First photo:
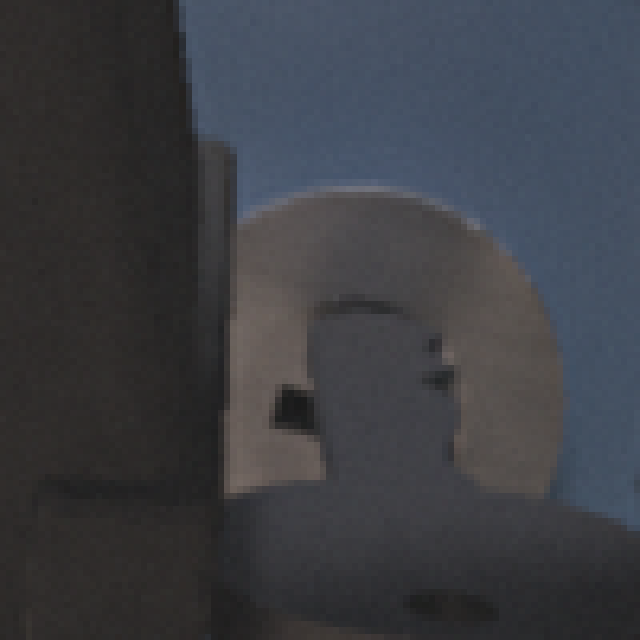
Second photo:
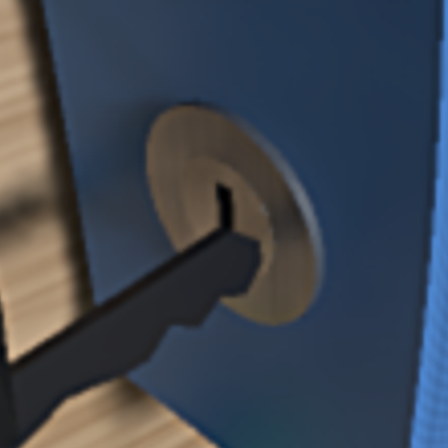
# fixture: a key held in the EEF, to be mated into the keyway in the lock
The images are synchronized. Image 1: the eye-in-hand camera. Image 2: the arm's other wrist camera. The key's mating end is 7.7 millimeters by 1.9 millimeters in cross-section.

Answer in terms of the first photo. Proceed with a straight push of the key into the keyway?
Not yet. Twist the key 10 deg clockwise, as seen from its rear end. Move the key 2.6 mm left and 5.1 mm away from the camera. Then push it straight in.
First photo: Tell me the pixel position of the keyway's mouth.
[344, 423]
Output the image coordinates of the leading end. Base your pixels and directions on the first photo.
[374, 330]
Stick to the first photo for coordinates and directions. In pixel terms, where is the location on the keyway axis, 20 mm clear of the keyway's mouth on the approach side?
[366, 552]
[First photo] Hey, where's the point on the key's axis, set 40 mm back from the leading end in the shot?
[431, 576]
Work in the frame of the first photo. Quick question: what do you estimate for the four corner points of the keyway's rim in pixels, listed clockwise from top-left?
[280, 382], [421, 420], [407, 462], [268, 425]
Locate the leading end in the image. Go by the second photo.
[254, 248]
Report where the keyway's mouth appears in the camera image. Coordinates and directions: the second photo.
[226, 218]
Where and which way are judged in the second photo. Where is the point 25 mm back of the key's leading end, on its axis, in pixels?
[58, 380]
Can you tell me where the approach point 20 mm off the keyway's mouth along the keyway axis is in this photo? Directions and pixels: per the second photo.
[73, 313]
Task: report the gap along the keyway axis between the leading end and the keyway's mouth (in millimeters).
1.7 mm
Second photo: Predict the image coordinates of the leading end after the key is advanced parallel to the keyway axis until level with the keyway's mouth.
[266, 240]
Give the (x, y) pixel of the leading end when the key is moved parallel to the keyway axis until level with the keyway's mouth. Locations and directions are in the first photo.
[372, 321]
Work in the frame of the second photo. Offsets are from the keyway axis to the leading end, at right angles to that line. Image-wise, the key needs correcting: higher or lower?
Higher
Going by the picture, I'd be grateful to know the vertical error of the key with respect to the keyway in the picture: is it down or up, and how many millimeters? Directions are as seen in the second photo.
Down, 4.0 mm
